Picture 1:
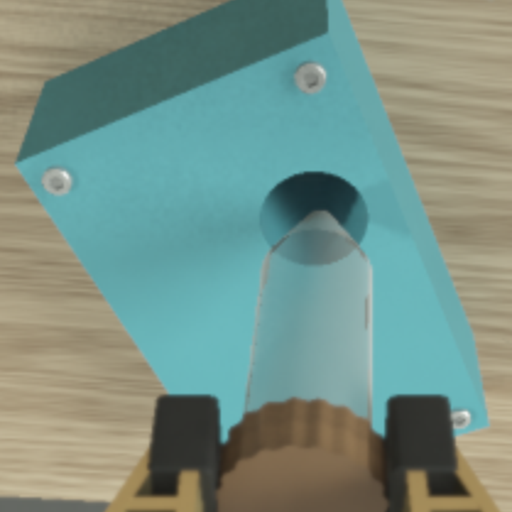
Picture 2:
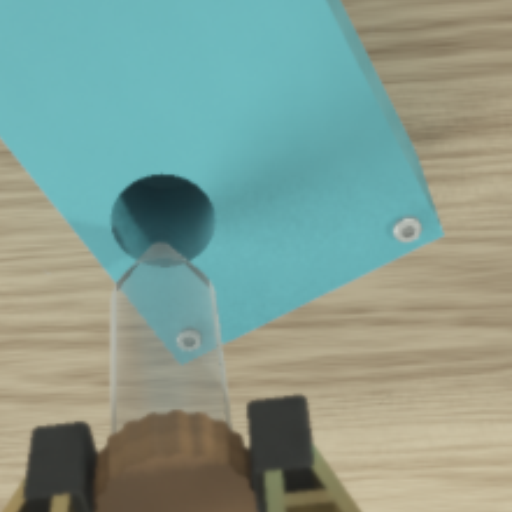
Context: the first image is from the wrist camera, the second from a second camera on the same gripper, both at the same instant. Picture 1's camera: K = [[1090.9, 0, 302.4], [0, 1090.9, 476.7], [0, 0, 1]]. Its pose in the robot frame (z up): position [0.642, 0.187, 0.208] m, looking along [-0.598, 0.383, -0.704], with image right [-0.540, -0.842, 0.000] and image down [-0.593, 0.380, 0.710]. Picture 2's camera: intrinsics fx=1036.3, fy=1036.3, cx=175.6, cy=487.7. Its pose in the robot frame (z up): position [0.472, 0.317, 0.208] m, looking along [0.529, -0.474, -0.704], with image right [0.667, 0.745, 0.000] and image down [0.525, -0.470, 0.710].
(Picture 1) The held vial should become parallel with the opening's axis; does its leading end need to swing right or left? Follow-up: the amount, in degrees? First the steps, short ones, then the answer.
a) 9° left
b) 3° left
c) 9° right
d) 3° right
Leading end at (320, 221)
50 mm back along its center line: (307, 409)
If it were straight, that would be at (324, 406)
The difference has a component of 16.2 px left
At about 6.79 px/mm, that's 16.2 / 6.79 = 2.4 mm
Its rear end leans asin(2.4 / 50) = 3° that way, so its leading end points right
=> b
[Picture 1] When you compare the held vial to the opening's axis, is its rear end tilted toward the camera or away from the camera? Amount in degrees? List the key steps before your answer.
If it were straight, the held vial would be seen about 32° from end-on
It's seen about 33° from end-on
Its rear end leans 33 - 32 = 1° away from the camera, so its leading end points toward the camera
=> 1° away
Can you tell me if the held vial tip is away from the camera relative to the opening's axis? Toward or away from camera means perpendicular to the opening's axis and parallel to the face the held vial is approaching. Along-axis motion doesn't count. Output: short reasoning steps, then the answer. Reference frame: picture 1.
Picture 1: leading end at (320, 221), opening at (314, 220)
Picture 2: leading end at (160, 253), opening at (163, 222)
Let g be the gap along the axis, d the offset away from picture 1's camera, and s the offset to the right in picture 1
s ≈ 1.1 mm
In picture 1 it looks 0.2 mm out along the axis: 0.53 g + 0.85 d = 0.2
In picture 2 it looks 5.8 mm out along the axis: 0.51 g - 0.84 d + 0.18 s = 5.8
Solving: g = 5.6 mm, d = -3.3 mm
=> No
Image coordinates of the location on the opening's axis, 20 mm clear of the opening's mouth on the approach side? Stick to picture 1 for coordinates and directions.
(314, 283)
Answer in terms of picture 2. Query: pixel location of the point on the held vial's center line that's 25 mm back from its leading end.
(165, 330)
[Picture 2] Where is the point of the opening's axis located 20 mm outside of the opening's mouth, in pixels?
(162, 281)
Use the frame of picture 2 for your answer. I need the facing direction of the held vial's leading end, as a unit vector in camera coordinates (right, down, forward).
[-0.04, -0.70, 0.72]
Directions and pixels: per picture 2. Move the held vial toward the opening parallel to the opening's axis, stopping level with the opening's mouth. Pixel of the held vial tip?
(160, 237)
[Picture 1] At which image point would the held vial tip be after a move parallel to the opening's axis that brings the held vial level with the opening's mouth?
(319, 204)
